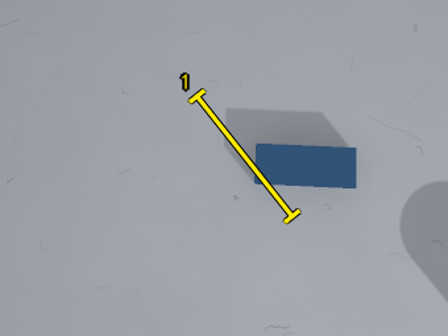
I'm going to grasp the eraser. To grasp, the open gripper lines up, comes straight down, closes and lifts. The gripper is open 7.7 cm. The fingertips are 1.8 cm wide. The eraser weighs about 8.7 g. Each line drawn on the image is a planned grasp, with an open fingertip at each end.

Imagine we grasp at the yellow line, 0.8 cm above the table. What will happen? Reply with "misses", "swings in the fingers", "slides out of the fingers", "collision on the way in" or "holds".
slides out of the fingers
